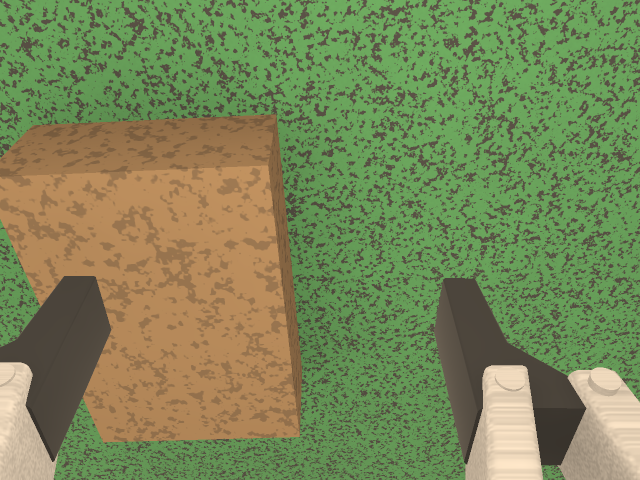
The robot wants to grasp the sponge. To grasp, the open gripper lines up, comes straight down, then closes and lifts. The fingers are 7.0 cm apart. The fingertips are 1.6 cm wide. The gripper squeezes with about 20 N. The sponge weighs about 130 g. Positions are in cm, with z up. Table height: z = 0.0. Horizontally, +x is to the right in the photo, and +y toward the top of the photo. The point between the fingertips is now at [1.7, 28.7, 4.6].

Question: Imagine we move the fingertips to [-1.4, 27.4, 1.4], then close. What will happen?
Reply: It's held firmly, and lifts cleanly.
